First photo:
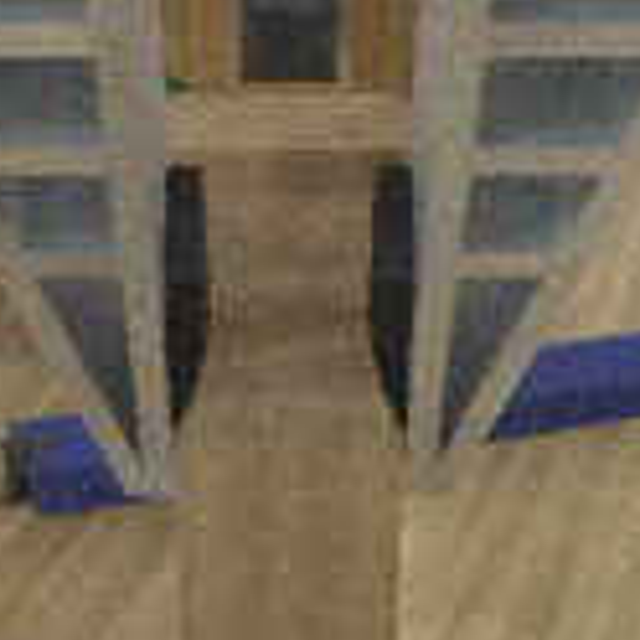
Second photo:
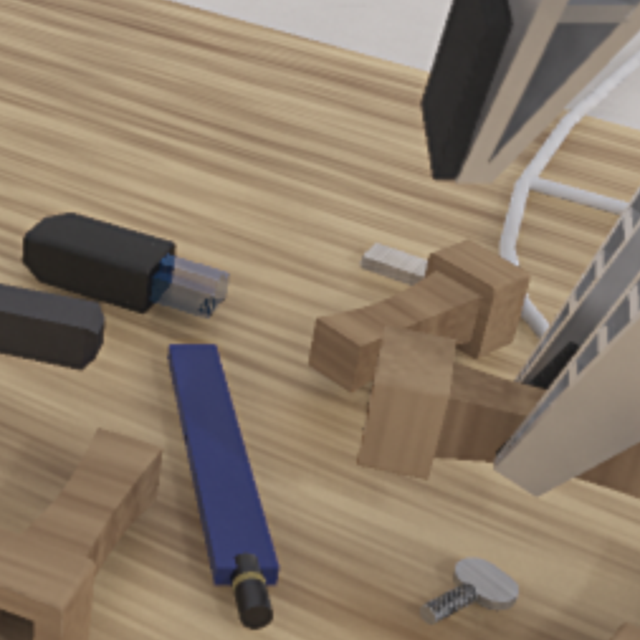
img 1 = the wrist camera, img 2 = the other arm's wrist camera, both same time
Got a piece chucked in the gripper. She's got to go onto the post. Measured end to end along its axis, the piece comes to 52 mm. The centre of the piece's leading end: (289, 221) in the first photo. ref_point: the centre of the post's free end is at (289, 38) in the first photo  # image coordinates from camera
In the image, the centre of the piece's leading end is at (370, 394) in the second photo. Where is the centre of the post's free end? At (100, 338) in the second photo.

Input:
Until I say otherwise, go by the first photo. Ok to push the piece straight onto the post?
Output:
Yes. It's lined up and straight, so guide it straight on.
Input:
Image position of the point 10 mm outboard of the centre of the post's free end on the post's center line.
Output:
(289, 68)
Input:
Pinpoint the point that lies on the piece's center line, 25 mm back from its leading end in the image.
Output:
(289, 352)
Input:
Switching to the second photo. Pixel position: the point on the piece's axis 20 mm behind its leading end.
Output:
(481, 417)
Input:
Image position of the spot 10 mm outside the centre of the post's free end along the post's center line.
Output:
(151, 349)
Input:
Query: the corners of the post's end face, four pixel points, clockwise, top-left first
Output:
(105, 319), (103, 343), (95, 358), (97, 334)
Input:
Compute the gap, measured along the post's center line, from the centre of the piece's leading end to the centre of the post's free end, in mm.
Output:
51.3
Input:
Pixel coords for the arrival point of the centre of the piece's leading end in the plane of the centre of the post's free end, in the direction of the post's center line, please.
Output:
(100, 338)
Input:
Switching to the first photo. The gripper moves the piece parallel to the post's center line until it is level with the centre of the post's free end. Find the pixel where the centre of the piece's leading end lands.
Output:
(289, 38)
